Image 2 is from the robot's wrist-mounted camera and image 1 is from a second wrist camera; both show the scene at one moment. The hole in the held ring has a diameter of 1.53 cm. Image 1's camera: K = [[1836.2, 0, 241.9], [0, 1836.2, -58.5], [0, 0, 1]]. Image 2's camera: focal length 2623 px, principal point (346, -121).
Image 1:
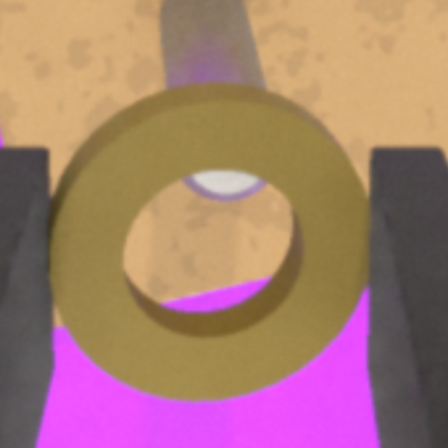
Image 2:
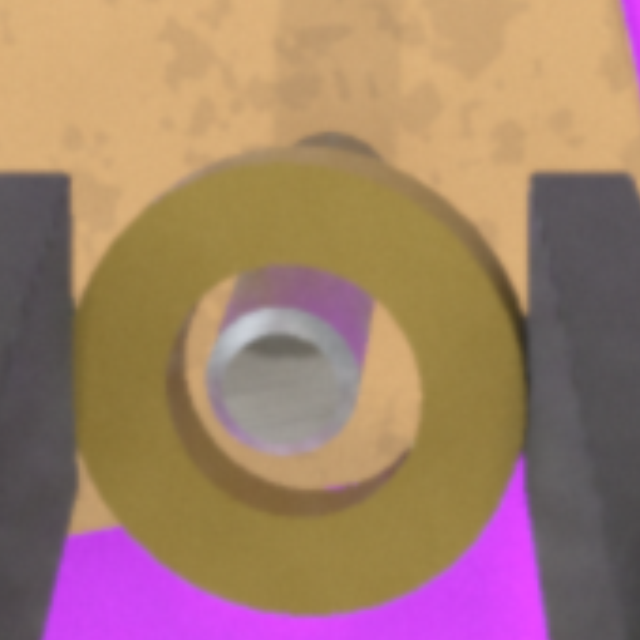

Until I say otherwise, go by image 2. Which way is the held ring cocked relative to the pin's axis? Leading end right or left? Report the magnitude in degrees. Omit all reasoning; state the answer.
Right, 7 deg
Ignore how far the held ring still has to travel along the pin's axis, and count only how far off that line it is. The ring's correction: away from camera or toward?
Away from the camera.
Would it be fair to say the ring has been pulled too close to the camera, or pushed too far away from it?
pulled
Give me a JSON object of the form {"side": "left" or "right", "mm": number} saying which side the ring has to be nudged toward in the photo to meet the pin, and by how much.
{"side": "left", "mm": 1.3}
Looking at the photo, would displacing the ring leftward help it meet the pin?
Yes
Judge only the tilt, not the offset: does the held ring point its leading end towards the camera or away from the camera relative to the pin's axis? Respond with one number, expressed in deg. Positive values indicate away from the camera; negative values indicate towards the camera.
1
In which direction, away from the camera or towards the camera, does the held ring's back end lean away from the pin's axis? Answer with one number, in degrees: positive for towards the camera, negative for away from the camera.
1
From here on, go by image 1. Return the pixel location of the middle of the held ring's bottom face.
(205, 230)
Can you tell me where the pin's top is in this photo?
(227, 154)
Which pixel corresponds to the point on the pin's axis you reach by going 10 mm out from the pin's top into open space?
(235, 196)
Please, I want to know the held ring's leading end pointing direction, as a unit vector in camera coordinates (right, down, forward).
[-0.18, -0.29, 0.94]
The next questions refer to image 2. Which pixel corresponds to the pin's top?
(280, 388)
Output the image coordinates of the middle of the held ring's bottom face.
(308, 367)
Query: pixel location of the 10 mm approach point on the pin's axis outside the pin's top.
(264, 450)
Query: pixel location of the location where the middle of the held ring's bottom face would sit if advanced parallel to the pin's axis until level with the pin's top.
(318, 326)
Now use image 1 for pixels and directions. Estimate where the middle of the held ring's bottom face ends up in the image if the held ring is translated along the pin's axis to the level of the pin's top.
(201, 199)
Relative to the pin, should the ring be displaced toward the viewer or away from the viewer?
Toward the viewer
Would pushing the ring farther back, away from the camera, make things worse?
Yes
